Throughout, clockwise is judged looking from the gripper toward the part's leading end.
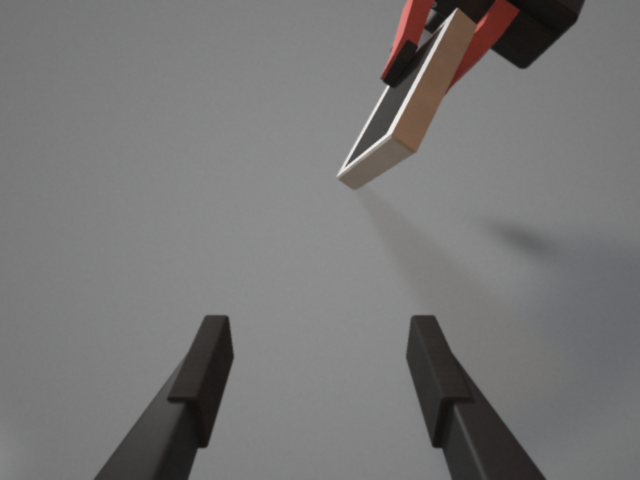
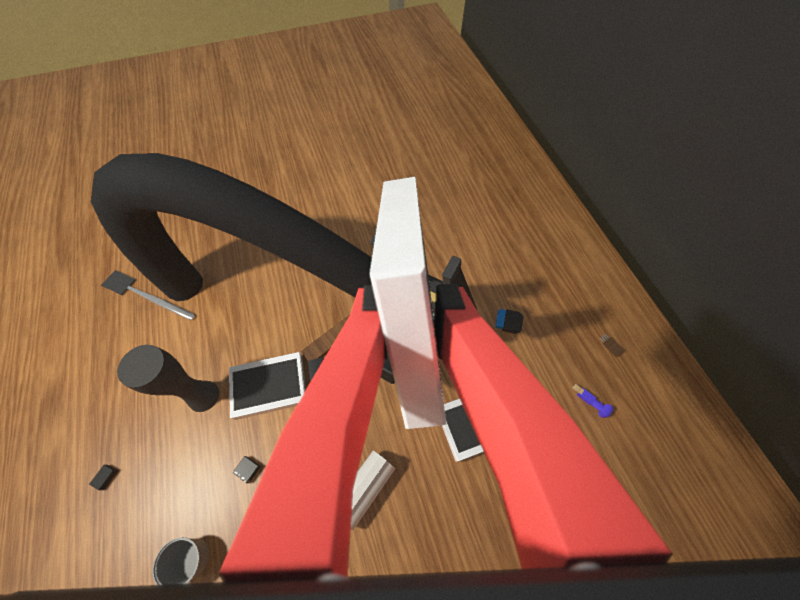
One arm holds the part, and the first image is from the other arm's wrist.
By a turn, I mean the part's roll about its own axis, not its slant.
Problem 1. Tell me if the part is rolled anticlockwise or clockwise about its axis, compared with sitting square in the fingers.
anticlockwise
